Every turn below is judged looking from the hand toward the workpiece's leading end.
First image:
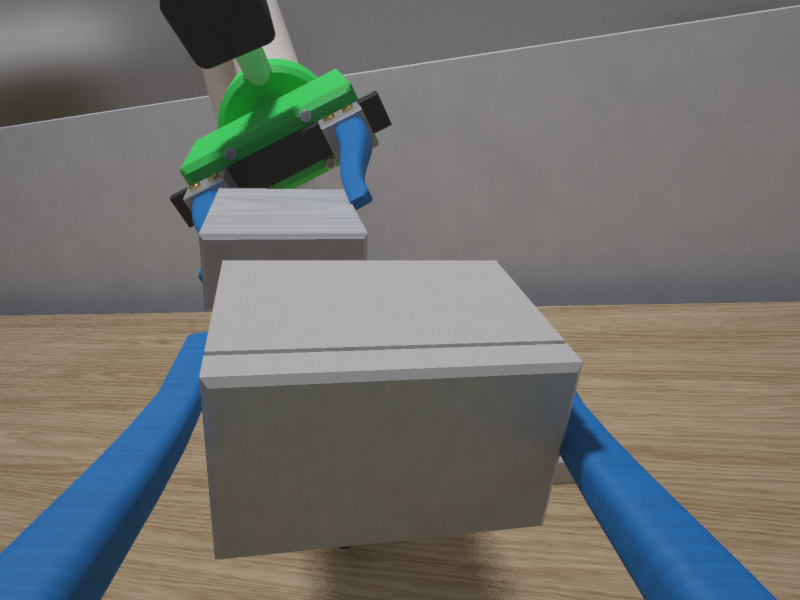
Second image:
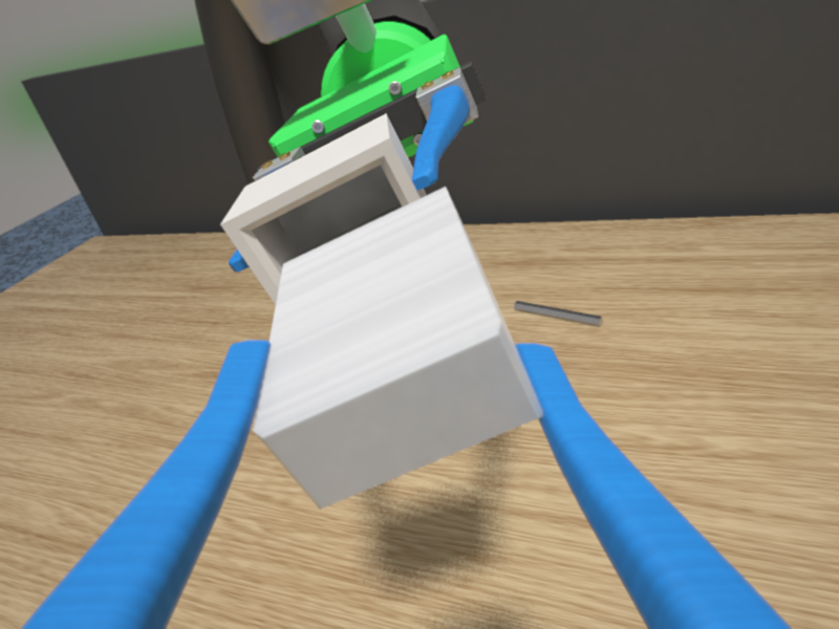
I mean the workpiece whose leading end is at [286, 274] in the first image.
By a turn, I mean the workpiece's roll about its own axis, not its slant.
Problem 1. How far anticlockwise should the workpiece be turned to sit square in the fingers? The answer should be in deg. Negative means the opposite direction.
-28
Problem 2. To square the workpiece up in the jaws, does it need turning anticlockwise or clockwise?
clockwise
